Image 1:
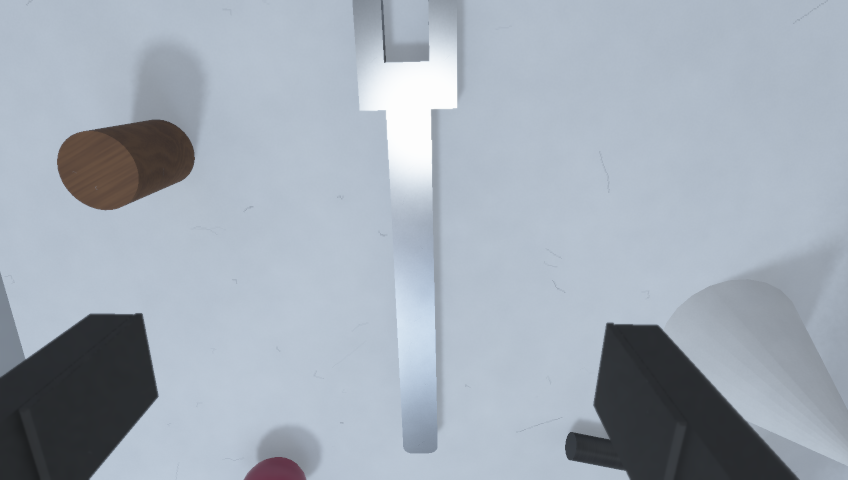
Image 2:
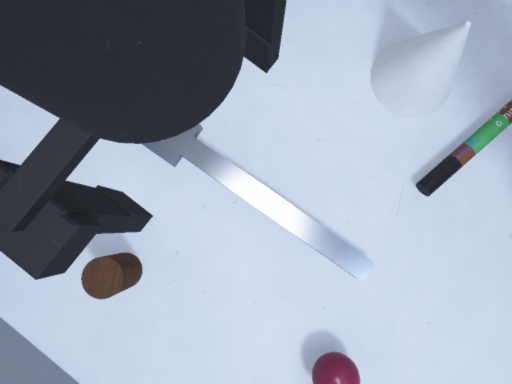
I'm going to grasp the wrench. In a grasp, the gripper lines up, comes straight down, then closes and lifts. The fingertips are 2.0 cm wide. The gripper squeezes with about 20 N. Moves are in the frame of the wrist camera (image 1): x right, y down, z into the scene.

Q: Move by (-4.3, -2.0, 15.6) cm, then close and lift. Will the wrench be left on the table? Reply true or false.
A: true

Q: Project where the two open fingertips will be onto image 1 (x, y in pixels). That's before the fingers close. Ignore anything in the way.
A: (236, 247) and (412, 250)

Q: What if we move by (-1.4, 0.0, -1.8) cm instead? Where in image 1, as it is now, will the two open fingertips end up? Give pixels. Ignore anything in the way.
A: (7, 381) and (553, 392)

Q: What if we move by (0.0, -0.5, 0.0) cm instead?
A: (151, 329) and (598, 338)

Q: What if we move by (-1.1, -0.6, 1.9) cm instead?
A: (149, 312) and (527, 319)

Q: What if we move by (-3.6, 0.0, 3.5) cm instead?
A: (94, 326) and (427, 332)

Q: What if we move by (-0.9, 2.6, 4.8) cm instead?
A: (208, 401) and (512, 408)

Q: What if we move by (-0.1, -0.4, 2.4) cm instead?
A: (198, 317) and (559, 325)

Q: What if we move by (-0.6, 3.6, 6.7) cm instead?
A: (243, 413) and (512, 418)
